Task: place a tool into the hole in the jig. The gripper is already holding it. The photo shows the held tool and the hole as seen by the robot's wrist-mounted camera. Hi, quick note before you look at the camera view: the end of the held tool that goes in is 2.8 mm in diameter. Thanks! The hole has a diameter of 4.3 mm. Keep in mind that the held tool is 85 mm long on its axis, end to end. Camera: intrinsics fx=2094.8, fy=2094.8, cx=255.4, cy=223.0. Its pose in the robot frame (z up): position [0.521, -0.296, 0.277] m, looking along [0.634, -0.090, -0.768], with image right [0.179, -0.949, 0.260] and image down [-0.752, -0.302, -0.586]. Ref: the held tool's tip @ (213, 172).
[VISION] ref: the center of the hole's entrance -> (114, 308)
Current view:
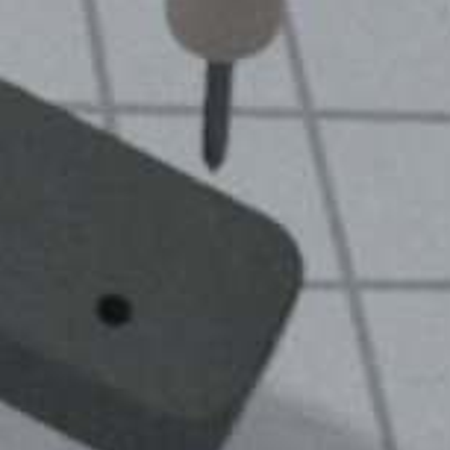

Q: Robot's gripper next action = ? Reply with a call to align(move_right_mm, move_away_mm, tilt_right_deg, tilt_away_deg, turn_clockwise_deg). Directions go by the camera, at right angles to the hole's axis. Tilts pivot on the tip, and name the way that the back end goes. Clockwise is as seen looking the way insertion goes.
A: align(-6.1, 1.6, 7, 1, 0)

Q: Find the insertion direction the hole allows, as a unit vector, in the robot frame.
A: [0.21, -0.05, -0.98]

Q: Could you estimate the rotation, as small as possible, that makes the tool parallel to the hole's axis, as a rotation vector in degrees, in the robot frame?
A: [7, 1, 1]

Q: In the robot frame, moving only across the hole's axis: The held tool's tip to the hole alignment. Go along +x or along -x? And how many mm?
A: +x, 2 mm

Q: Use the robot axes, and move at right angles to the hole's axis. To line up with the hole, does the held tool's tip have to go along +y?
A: yes

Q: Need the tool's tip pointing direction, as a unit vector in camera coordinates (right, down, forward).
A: [-0.05, 0.45, 0.89]

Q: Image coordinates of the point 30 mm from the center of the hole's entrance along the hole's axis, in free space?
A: (144, 204)

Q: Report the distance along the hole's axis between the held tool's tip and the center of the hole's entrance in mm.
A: 45 mm

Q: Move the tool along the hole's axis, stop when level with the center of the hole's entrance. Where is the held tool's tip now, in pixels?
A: (158, 334)
